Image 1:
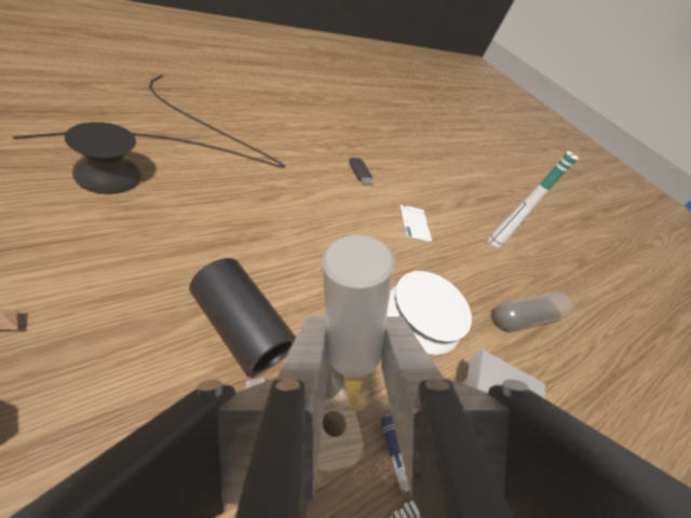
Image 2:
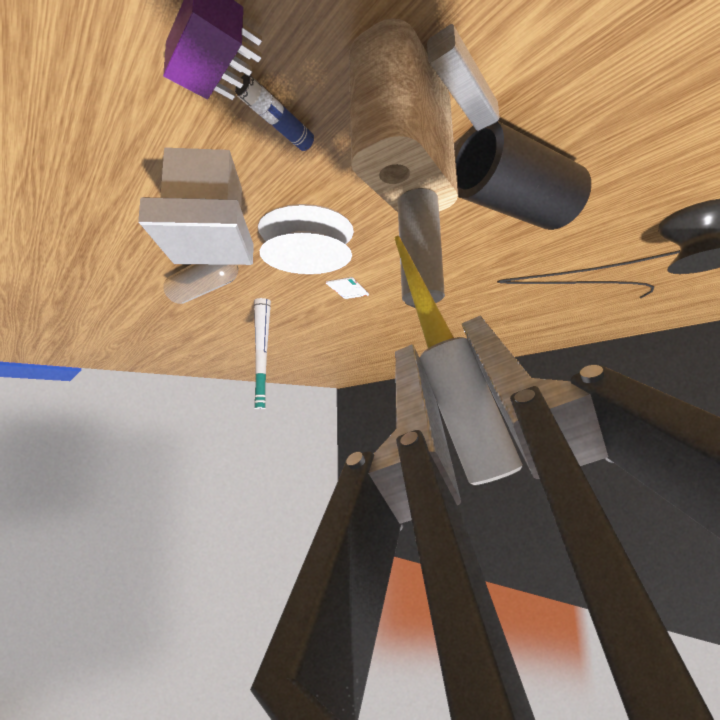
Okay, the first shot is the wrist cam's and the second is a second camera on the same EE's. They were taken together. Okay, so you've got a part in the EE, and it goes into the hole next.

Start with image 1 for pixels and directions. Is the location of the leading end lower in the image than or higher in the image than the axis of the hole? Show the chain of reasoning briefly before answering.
Leading end at (352, 408), hole at (334, 423)
Gap along the axis ≈ 30.0 mm
Pushed straight in, it lands at (333, 428)
Its miss has a component of 5.5 px down in the image
Scale that way ≈ 2.05 px/mm
Offset = 5.5 / 2.05 = 2.7 mm
So: lower
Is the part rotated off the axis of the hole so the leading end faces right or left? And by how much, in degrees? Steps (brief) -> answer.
Leading end at (352, 408)
50 mm back along its center line: (354, 351)
If it were straight, that would be at (398, 358)
The difference has a component of 41.4 px left
At about 2.67 px/mm, that's 41.4 / 2.67 = 15.5 mm
Its tail end leans asin(15.5 / 50) = 18° that way, so its leading end points right
So: right, 18 degrees
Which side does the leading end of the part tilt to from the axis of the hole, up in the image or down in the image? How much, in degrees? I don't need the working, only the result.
down, 2 degrees
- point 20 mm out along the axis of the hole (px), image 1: (346, 410)
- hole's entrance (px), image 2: (394, 174)
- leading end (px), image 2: (396, 237)
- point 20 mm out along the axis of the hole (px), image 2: (396, 217)
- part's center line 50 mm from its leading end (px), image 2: (443, 350)
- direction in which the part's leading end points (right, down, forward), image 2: [-0.33, -0.91, 0.25]
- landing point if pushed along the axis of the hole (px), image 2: (393, 170)
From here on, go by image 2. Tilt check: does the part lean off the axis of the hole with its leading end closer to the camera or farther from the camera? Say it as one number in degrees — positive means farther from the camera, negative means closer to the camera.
2
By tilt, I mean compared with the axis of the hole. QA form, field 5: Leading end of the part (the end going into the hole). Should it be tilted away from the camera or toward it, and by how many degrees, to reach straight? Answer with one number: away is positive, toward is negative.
-2°
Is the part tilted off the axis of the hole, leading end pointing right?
no
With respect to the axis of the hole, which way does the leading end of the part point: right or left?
left
